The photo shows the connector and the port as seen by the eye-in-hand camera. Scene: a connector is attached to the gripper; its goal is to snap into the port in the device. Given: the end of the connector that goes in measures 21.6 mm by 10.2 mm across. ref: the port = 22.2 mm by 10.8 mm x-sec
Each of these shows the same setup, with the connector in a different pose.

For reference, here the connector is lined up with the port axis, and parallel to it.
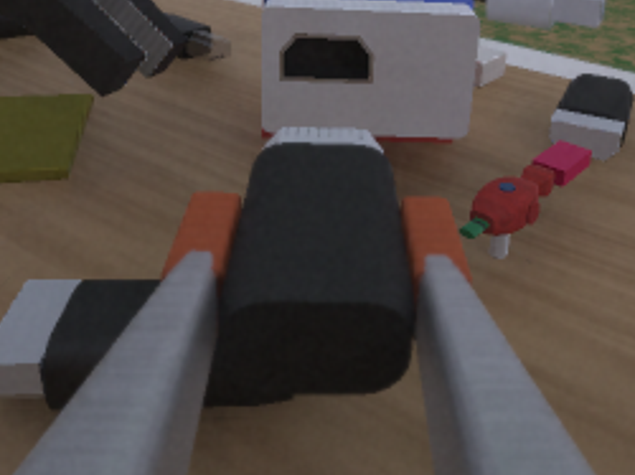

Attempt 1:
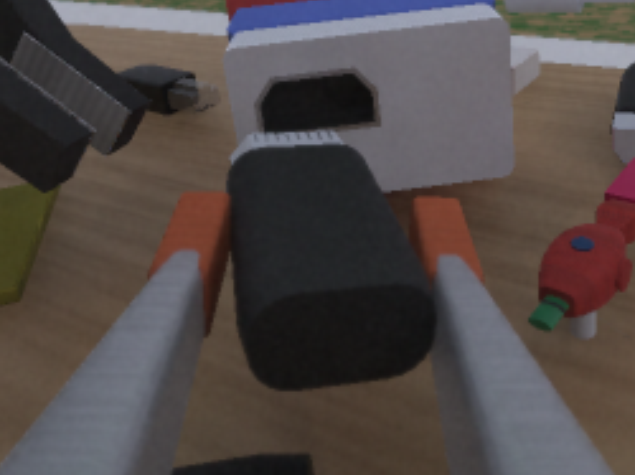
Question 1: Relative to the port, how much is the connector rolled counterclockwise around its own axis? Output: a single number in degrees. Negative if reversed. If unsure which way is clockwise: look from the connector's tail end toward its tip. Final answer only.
-9.0
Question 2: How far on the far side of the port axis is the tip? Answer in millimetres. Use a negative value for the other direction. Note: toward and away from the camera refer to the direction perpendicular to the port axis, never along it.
5.9
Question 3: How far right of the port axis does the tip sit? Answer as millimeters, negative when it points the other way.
-4.3
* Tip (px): (291, 158)

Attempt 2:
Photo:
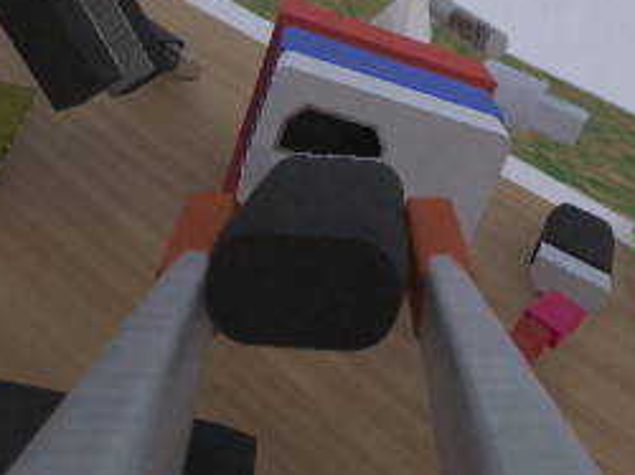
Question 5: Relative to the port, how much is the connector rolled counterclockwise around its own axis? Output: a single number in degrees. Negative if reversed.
16.6
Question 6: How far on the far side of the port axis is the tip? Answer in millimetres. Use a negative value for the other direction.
-2.5
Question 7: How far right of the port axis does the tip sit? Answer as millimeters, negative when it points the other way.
0.7
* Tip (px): (338, 183)

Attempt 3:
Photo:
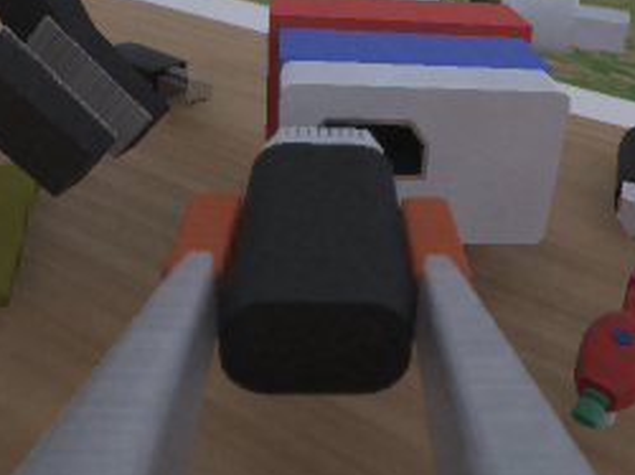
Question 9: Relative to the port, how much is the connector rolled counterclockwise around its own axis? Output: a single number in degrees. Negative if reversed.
1.3
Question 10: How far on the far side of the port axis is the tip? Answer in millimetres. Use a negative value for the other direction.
-3.4
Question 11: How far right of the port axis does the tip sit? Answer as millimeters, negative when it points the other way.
-8.0
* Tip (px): (323, 153)

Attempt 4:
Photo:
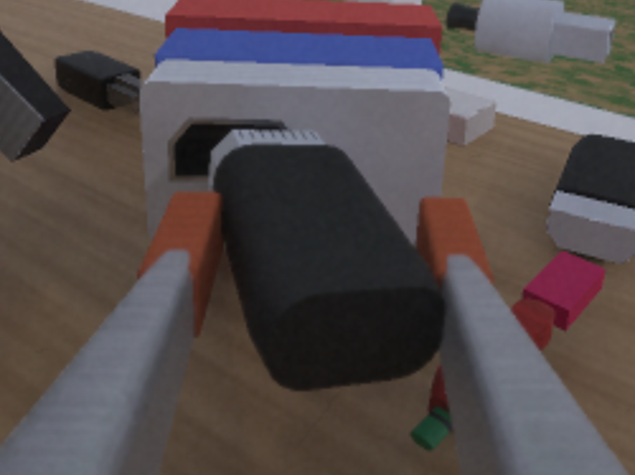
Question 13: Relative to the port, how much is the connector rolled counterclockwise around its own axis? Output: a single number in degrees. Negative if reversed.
-6.6
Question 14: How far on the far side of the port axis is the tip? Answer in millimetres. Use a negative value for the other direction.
-2.3
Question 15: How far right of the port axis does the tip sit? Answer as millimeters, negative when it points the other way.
6.6
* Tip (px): (271, 156)

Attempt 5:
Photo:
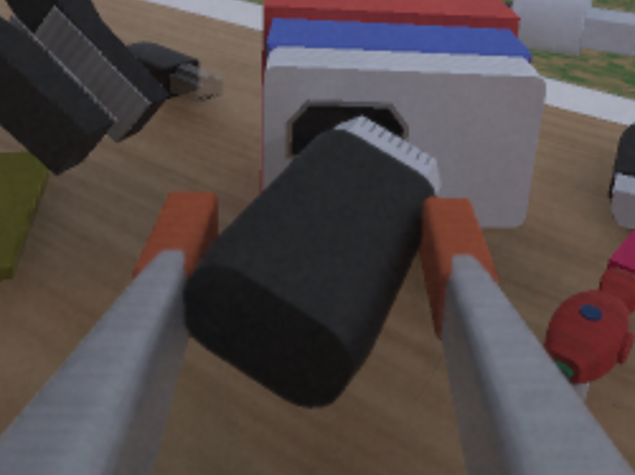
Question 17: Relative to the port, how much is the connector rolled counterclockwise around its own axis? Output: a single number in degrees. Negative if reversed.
-21.5
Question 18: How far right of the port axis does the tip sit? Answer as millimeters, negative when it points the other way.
6.7
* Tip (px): (387, 158)
